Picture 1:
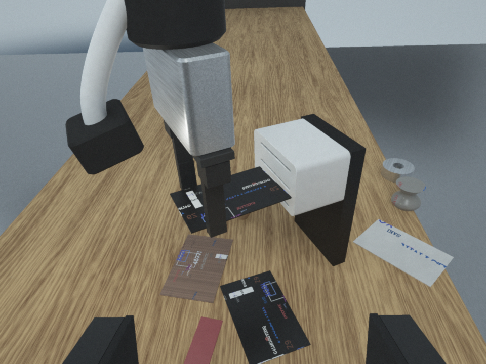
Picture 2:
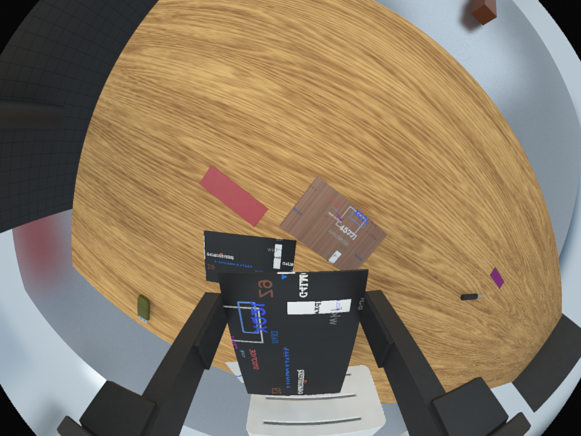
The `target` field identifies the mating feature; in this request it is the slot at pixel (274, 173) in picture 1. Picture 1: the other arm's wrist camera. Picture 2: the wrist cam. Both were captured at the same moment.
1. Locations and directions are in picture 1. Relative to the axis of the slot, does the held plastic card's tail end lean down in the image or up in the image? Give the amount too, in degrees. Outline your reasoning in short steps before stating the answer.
Tip at (275, 181)
50 mm back along its center line: (222, 198)
If it were straight, that would be at (220, 196)
The difference has a component of 2.1 px down in the image
At about 1.22 px/mm, that's 2.1 / 1.22 = 1.7 mm
Its tail end leans asin(1.7 / 50) = 2° that way, so its tip points up in the image
Answer: Down, 2°
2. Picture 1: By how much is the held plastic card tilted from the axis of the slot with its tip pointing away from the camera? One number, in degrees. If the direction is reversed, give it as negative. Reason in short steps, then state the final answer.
If it were straight, the held plastic card would be seen about 67° from end-on
It's seen about 65° from end-on
Its tail end leans 67 - 65 = 2° toward the camera, so its tip points away from the camera
Answer: 2
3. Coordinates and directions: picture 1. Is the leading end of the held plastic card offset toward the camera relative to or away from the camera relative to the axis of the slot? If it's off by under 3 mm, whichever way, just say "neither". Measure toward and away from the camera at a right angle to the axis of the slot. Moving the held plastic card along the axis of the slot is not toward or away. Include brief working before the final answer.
Picture 1: tip at (275, 181), slot at (274, 173)
Picture 2: tip at (293, 395), slot at (311, 398)
Let g be the gap along the axis, d the offset away from picture 1's camera, and s the offset downward in picture 1
s ≈ 6.6 mm
In picture 1 it looks 1.1 mm out along the axis: 0.92 g + 0.39 d = 1.1
In picture 2 it looks -10.5 mm across the axis (right is positive): 0.6 d - 0.8 s = -10.5
Solving: g = 4.9 mm, d = -8.7 mm
Answer: Toward
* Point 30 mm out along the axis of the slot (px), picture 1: (243, 182)
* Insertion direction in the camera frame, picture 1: [0.92, -0.25, 0.31]
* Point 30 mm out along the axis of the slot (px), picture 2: (318, 373)
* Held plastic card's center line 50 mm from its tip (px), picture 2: (293, 343)
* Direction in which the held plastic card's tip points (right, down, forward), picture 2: [0.02, 0.97, 0.23]
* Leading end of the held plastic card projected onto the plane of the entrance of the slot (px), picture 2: (293, 398)
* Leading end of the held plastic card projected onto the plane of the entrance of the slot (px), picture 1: (280, 179)
